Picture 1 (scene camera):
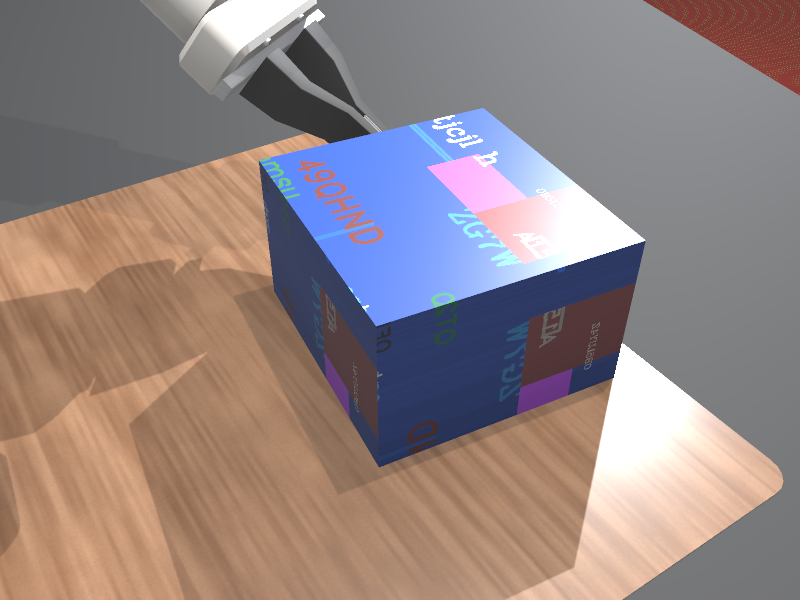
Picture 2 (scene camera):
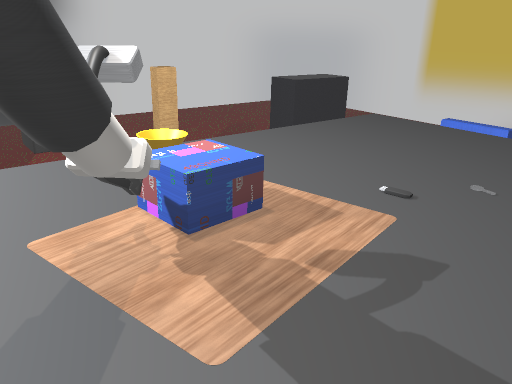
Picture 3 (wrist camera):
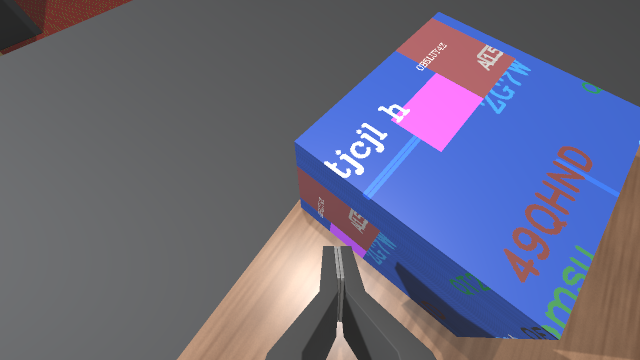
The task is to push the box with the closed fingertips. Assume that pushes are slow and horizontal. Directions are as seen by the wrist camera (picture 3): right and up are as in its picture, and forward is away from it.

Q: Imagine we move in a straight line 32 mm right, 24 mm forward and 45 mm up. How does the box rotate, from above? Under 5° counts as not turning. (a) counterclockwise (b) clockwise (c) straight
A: b

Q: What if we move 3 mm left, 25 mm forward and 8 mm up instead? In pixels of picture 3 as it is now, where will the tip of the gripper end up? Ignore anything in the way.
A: [328, 237]

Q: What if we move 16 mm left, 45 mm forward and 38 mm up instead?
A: [305, 182]

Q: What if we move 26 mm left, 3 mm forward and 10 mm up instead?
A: [280, 244]

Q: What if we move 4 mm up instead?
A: [336, 259]

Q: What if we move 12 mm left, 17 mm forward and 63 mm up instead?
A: [311, 134]

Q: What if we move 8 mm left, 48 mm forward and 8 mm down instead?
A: [318, 256]

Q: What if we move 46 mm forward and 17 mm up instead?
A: [332, 216]

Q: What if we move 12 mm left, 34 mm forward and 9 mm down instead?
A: [312, 264]
